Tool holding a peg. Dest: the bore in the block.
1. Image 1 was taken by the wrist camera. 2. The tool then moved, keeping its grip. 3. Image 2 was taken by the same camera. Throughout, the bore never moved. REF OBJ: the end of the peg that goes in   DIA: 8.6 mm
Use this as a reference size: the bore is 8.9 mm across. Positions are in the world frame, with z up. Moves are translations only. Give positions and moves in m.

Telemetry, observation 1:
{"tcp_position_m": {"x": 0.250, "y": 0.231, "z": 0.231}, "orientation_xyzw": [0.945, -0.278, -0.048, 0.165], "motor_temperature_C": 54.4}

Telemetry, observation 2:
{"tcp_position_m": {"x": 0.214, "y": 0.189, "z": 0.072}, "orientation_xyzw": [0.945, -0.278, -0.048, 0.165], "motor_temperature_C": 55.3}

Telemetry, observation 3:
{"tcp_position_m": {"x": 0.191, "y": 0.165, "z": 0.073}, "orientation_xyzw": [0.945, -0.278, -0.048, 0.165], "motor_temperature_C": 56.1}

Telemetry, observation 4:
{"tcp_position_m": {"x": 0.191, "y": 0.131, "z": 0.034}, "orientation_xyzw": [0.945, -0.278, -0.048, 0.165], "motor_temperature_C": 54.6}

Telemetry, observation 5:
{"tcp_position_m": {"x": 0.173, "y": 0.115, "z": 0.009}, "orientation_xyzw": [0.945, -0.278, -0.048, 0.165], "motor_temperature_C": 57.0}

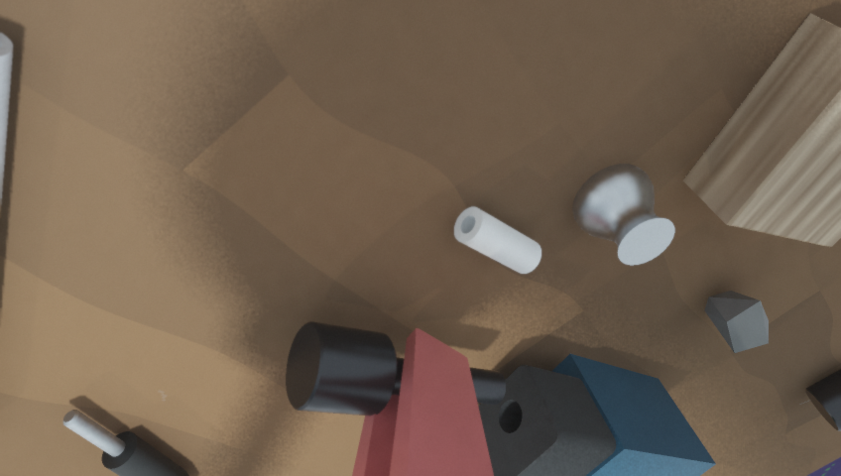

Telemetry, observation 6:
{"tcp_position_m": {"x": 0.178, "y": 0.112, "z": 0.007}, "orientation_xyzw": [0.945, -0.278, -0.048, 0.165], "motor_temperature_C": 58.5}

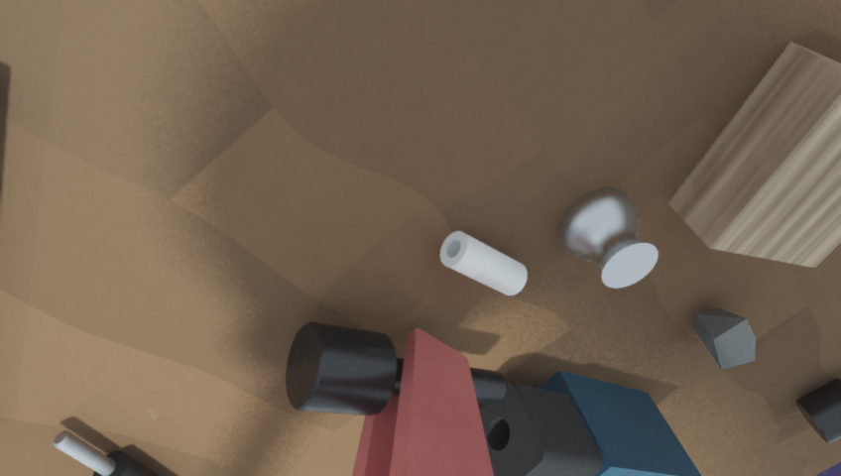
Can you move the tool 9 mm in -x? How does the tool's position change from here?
{"x": -0.009, "y": 0.000, "z": 0.000}
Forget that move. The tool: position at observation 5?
{"x": 0.173, "y": 0.115, "z": 0.009}
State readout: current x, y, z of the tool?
{"x": 0.178, "y": 0.112, "z": 0.007}
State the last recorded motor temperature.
58.5 C
